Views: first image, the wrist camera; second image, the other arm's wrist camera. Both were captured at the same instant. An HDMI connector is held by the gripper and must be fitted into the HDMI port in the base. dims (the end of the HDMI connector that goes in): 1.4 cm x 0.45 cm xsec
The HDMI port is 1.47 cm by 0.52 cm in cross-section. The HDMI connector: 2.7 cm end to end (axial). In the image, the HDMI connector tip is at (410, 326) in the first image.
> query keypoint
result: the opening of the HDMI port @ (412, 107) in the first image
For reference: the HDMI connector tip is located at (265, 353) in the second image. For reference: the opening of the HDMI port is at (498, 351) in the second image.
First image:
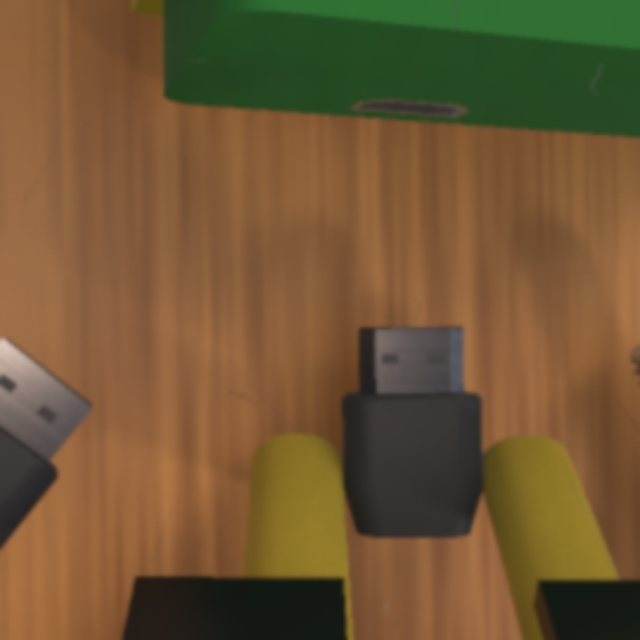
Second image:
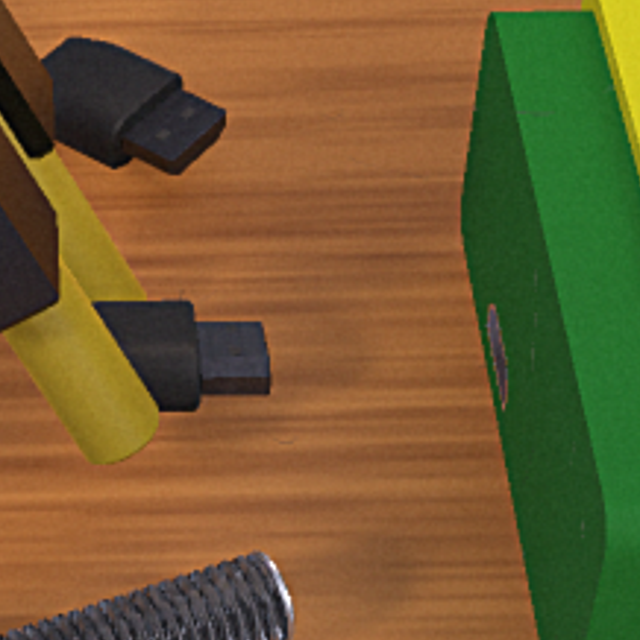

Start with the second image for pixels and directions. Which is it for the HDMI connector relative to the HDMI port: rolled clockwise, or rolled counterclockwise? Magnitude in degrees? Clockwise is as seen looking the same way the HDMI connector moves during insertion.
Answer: 18° counterclockwise
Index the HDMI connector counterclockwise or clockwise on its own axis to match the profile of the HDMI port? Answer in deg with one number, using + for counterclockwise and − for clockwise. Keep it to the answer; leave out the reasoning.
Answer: -18
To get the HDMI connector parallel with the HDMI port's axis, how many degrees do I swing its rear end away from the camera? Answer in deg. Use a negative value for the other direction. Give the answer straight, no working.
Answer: 0
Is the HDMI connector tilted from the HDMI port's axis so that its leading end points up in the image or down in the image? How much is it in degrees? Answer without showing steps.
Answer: 0°
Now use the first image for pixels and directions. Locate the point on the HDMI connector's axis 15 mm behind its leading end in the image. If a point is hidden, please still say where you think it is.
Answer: (411, 438)
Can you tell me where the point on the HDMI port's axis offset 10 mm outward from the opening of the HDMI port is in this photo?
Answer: (412, 181)
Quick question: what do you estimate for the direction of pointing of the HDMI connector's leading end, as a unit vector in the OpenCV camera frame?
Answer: [-0.01, -1.00, 0.01]
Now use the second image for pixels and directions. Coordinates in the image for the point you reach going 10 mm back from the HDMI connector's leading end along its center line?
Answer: (188, 355)
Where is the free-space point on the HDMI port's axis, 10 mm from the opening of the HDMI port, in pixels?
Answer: (419, 352)
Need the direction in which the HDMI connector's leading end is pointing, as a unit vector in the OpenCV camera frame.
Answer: [1.00, -0.02, -0.06]
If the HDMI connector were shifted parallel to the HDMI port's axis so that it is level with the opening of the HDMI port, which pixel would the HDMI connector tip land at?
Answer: (497, 351)
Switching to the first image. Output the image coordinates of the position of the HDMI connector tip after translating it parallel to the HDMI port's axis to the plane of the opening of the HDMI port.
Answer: (411, 108)
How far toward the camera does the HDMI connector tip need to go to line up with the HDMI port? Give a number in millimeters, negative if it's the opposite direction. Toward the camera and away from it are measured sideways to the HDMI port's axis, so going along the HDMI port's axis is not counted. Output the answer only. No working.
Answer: 0.1
